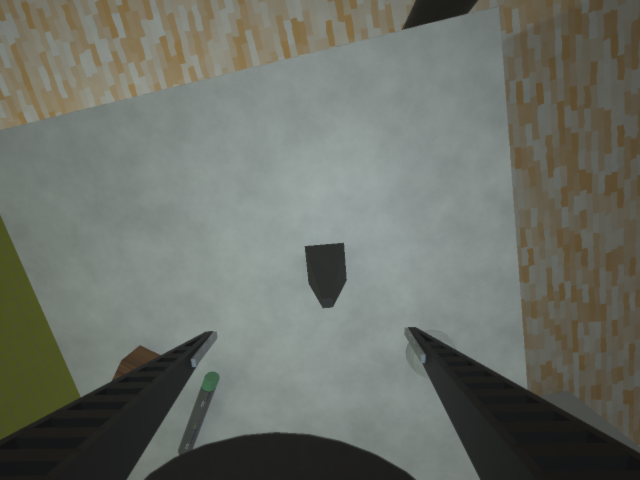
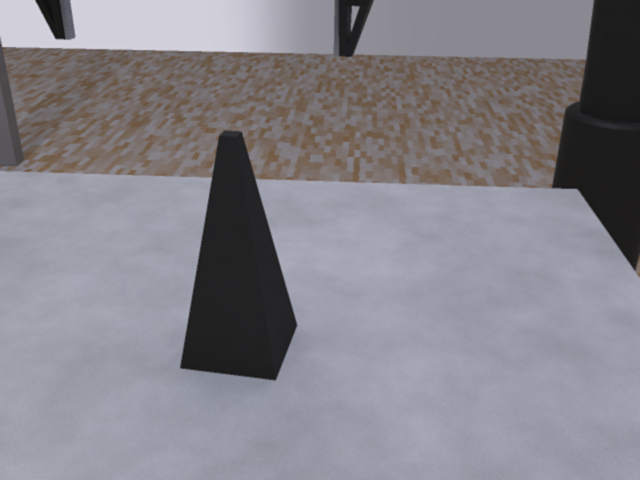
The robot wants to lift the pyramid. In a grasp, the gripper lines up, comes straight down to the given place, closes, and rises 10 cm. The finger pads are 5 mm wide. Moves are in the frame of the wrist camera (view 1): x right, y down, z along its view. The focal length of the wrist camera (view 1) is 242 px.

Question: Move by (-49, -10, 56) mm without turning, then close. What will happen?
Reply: A finger hits the pyramid on the way in.

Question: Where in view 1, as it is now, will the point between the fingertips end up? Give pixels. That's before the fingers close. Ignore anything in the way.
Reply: (252, 294)
